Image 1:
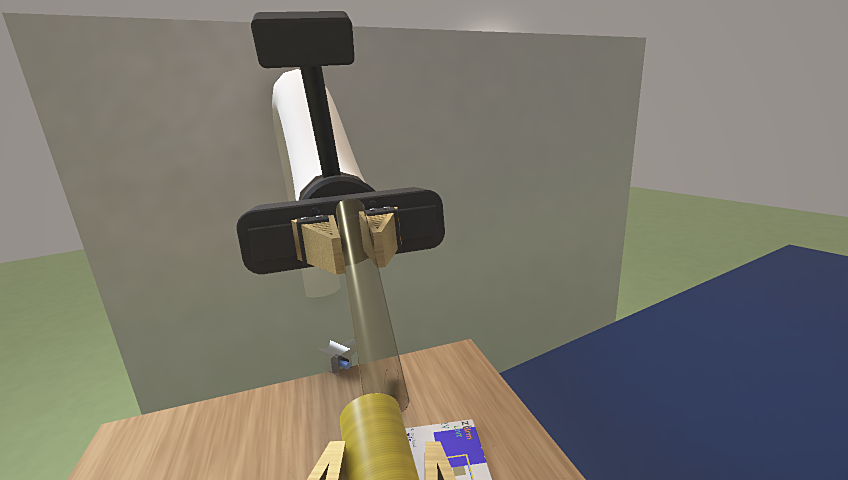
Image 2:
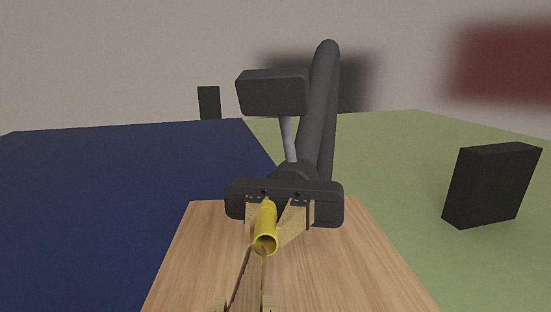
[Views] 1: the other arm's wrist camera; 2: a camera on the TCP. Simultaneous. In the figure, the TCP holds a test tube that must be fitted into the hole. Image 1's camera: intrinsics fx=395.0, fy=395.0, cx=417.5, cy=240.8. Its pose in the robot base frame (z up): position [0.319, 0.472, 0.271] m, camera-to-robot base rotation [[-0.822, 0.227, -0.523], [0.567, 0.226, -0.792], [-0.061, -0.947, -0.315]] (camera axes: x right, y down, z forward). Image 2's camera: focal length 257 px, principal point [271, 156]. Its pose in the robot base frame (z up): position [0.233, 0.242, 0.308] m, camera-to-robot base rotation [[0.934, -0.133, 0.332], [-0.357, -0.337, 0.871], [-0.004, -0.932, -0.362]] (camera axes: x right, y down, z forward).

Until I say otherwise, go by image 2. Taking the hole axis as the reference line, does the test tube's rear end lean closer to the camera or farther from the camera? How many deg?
14 deg closer
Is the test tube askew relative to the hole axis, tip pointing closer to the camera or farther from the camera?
Farther
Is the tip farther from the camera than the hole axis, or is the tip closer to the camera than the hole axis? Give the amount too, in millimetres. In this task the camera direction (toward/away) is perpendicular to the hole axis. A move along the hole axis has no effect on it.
4.7 mm farther
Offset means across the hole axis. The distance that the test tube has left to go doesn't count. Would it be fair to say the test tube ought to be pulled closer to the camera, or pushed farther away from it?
pulled
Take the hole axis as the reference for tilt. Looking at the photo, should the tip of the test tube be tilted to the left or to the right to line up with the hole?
To the left.
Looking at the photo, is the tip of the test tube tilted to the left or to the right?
To the right.
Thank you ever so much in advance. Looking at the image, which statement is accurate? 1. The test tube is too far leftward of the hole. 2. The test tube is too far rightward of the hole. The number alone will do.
1
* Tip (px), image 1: [388, 409]
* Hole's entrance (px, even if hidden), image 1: [369, 413]
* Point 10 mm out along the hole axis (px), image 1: [364, 388]
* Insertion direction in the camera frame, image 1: [0.27, 0.47, -0.84]
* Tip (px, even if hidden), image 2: [256, 253]
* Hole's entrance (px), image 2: [265, 245]
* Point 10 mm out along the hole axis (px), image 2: [265, 252]
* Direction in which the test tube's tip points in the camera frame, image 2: [0.00, 0.07, 1.00]
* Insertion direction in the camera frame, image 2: [-0.02, -0.17, 0.98]
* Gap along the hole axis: 3.5 mm
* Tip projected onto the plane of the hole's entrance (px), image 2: [256, 251]
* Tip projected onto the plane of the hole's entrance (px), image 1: [390, 418]
